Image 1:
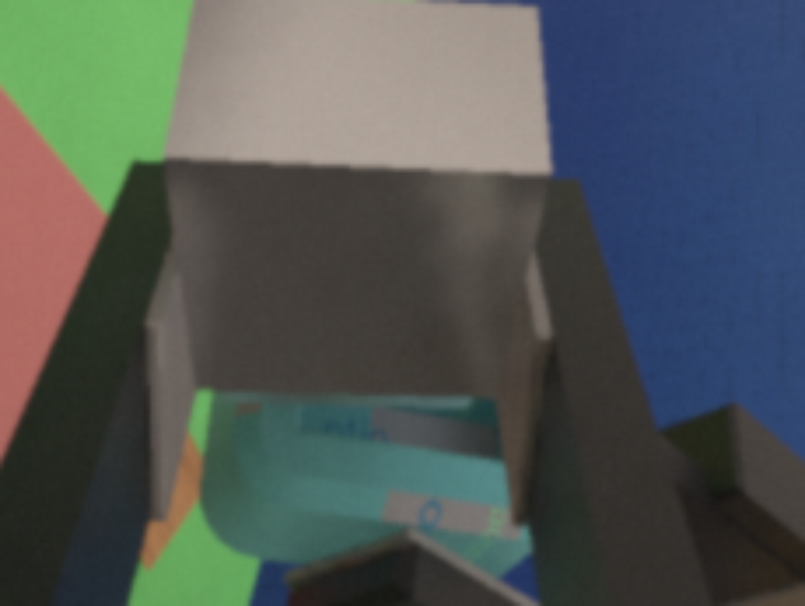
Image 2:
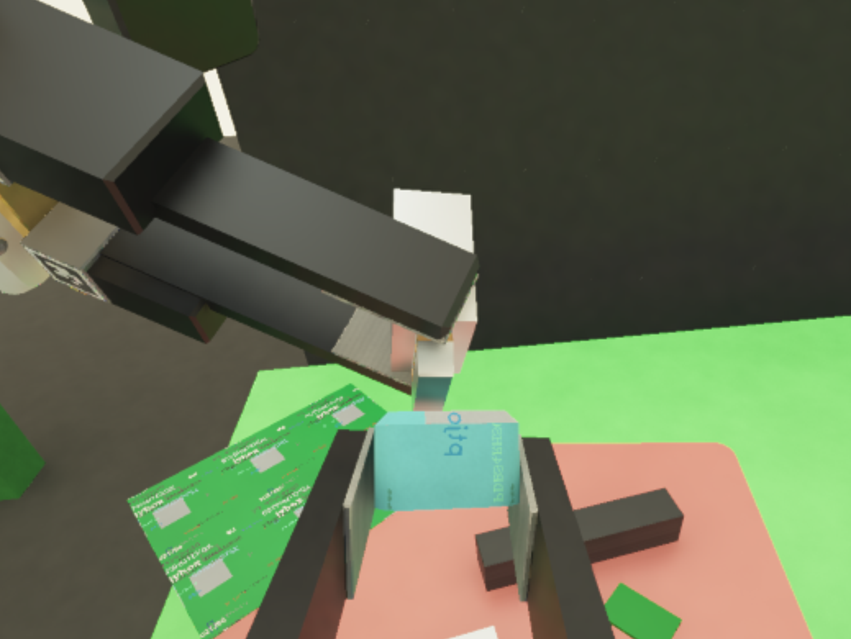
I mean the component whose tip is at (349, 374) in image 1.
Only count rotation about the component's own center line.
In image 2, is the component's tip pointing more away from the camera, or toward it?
Toward
